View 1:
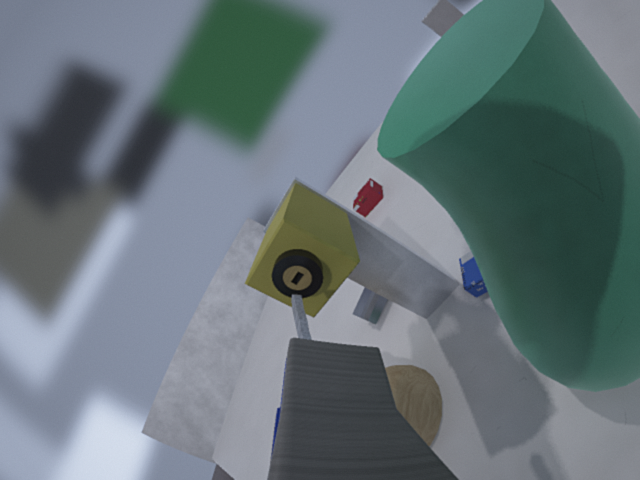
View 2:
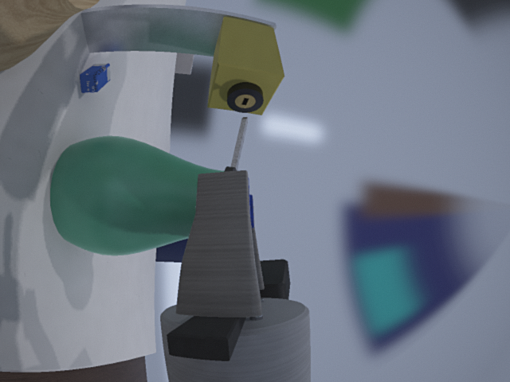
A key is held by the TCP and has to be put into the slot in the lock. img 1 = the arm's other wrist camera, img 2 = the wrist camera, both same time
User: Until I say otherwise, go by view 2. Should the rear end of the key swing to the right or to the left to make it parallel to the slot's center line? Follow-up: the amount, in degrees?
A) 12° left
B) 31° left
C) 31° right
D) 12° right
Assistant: D
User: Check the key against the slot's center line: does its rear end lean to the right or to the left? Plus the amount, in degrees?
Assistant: Left, 12°
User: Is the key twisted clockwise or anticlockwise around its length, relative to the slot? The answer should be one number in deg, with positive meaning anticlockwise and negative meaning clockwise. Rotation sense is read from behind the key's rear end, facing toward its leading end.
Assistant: 21
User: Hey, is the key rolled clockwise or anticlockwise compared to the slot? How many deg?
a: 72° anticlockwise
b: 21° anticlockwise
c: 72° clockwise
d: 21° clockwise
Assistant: b
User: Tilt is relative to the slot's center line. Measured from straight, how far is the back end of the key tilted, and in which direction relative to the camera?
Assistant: 2°, away from the camera
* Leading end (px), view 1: (295, 296)
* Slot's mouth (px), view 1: (297, 278)
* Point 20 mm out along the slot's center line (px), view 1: (293, 308)
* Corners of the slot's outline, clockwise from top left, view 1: (298, 271), (304, 274), (296, 285), (290, 281)
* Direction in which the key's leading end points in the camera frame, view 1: [-0.21, -0.44, 0.87]
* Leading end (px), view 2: (245, 117)
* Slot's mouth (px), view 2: (245, 101)
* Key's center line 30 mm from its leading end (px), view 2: (235, 165)
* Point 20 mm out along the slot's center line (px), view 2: (246, 128)
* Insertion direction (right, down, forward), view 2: [-0.05, -0.95, 0.32]
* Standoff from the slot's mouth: 1.3 cm
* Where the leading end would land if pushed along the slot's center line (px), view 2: (245, 101)
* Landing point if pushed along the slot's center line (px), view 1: (297, 278)
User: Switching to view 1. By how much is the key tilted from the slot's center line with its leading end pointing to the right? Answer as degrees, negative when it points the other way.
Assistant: -12
